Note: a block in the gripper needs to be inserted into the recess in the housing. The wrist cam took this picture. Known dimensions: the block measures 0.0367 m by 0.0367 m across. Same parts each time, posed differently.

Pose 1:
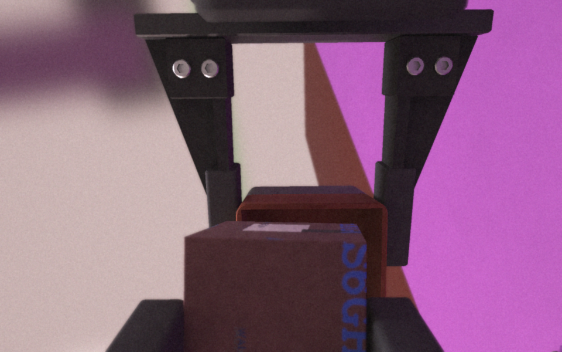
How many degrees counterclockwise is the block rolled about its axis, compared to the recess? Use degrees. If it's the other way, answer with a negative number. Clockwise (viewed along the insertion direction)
-0.3

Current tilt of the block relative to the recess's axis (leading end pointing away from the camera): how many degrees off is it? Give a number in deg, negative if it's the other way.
7.8

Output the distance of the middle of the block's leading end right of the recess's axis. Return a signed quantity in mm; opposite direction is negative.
-7
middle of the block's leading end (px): [289, 287]
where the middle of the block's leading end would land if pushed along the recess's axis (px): [288, 273]
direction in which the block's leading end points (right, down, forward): [0.15, 0.01, 0.99]

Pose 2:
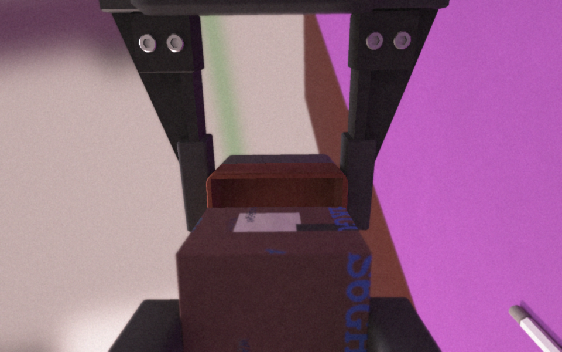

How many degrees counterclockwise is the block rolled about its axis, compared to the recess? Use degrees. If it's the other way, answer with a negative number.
0.0

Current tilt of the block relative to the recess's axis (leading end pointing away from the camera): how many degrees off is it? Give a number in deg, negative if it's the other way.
0.0

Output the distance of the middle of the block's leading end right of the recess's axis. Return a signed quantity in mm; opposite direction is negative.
0
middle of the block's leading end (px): [276, 269]
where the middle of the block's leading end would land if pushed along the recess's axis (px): [277, 240]
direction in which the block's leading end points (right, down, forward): [0.00, -0.21, 0.98]

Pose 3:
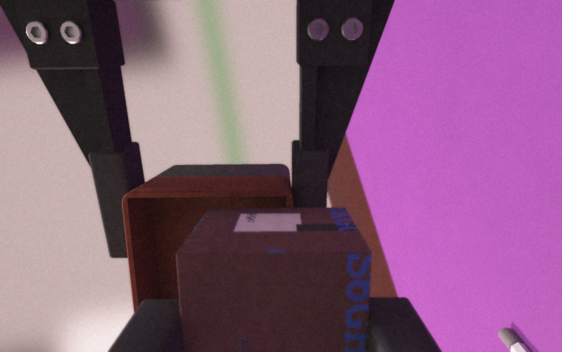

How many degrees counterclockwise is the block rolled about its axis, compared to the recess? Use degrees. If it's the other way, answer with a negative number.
0.0

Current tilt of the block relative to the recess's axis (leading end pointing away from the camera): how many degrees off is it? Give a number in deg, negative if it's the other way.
0.6

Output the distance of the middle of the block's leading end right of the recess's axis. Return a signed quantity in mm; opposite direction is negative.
18
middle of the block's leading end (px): [277, 270]
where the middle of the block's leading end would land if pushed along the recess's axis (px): [277, 269]
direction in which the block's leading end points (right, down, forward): [0.01, -0.20, 0.98]
